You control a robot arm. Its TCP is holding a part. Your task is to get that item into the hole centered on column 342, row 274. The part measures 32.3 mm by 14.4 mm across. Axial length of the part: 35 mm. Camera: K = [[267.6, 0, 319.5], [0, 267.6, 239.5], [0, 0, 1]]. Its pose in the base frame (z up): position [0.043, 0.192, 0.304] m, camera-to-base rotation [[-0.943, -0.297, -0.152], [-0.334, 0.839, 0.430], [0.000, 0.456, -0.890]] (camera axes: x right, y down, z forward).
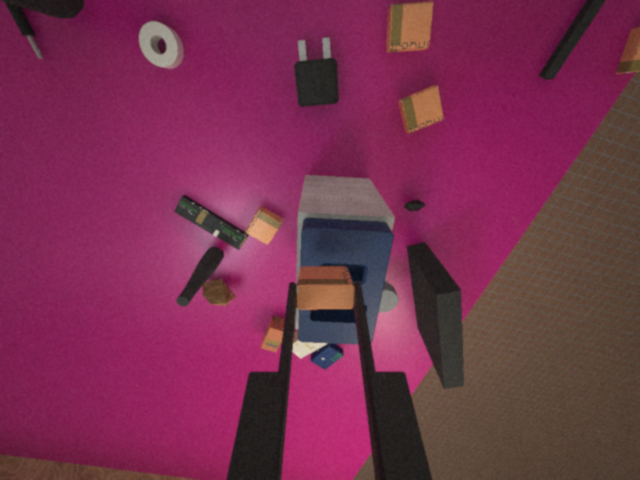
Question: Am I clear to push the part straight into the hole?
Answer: No. Tilt the part's back end 16 degrees further from the camera, pivoting on its leading end. Turn it 3 degrees clockwise, as seen from its back end. Move the part 13.7 mm to the right and 12.5 mm further from the camera. Then push it straight in.
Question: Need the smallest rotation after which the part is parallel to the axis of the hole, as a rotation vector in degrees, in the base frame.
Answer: [-15, -5, 0]
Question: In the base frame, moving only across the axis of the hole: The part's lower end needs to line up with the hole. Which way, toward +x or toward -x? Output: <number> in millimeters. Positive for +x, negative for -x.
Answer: -17.7
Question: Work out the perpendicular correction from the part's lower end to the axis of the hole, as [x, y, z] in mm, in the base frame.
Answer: [-17.7, 5.6, 0.0]
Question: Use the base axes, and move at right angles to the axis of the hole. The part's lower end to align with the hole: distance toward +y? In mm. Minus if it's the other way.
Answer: 5.6
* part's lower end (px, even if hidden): (323, 276)
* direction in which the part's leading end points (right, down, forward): [-0.01, -0.19, 0.98]
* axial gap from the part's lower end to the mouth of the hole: 19.1 mm
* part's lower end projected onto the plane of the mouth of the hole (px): (323, 261)
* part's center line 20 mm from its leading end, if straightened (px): (324, 295)
